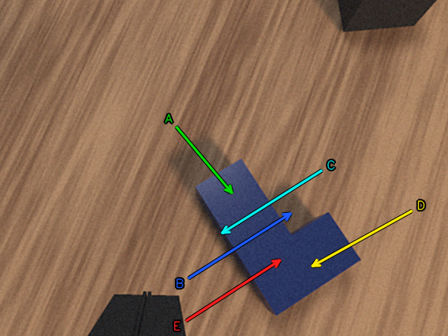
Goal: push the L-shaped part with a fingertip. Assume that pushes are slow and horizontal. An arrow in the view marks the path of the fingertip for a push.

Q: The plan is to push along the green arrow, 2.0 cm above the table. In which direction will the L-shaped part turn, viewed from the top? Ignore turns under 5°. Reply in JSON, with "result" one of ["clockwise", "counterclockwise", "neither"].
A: {"result": "neither"}
